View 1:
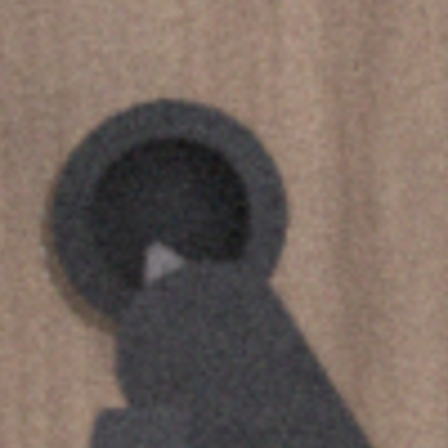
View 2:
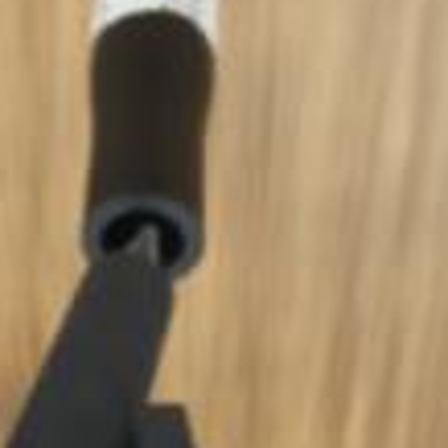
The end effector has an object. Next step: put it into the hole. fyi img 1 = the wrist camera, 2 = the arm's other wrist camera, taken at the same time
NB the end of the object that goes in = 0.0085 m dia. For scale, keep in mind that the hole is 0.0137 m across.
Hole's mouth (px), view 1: (171, 216)
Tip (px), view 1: (156, 253)
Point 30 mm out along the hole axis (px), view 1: (185, 205)
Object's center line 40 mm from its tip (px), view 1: (245, 431)
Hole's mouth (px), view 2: (142, 242)
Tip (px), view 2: (150, 230)
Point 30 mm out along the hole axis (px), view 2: (134, 388)
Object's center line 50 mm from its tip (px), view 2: (91, 393)
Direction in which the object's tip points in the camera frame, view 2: [0.18, -0.31, 0.93]
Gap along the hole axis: 0.4 mm
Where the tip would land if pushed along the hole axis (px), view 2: (150, 228)
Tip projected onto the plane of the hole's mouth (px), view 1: (156, 253)
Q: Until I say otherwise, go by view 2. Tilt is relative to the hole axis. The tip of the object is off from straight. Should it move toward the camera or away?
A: toward
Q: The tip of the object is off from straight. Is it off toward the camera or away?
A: away
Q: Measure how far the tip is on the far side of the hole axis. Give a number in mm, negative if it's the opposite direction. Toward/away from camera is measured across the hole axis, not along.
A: -3.0
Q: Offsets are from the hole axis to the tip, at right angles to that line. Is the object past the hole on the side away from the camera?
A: No
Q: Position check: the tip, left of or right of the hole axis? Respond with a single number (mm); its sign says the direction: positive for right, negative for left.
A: 1.2
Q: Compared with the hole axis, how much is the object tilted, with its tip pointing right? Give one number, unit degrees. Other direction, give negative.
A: 7
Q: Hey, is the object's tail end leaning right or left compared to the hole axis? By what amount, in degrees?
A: Left, 7°
